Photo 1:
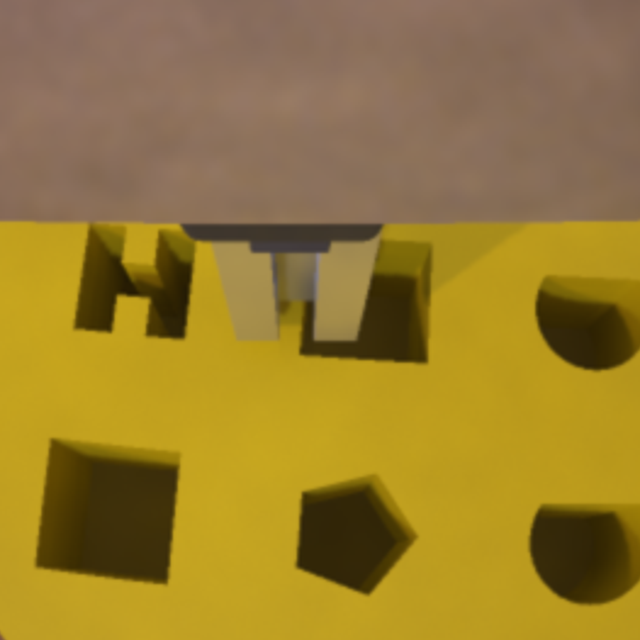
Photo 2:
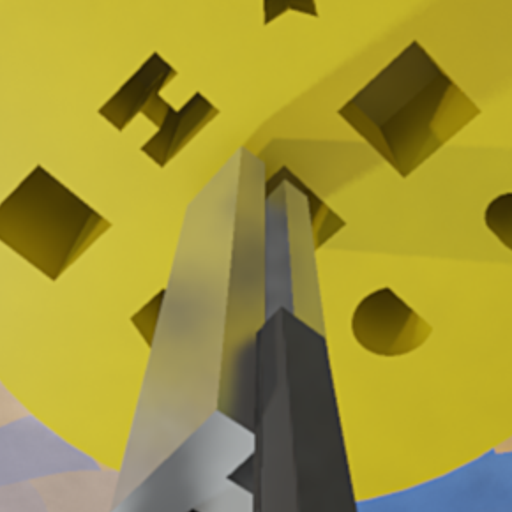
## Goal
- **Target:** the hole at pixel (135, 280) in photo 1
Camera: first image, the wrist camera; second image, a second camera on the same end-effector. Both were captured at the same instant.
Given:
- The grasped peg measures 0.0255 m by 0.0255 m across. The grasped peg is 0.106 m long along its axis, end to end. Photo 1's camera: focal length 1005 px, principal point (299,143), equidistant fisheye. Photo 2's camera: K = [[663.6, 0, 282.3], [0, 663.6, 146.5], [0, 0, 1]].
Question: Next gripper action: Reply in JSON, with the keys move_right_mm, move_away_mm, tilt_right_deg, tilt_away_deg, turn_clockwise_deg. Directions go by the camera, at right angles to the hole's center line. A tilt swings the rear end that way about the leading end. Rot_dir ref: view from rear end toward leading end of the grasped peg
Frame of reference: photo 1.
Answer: {"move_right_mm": -34.2, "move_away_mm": 13.2, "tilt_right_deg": 0, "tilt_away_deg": 0, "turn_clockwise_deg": 4}
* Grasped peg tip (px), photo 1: (296,284)
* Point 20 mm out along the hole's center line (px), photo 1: (121,252)
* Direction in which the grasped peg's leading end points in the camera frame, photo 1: [0.00, 0.41, 0.91]
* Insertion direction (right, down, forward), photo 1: [0.00, 0.41, 0.91]
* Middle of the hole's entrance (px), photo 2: (158,111)
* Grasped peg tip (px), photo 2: (247,201)
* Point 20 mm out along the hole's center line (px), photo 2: (147,134)
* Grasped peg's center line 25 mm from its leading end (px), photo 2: (244,241)
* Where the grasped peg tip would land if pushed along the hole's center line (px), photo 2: (247,191)
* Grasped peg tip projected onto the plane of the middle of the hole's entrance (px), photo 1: (296,293)
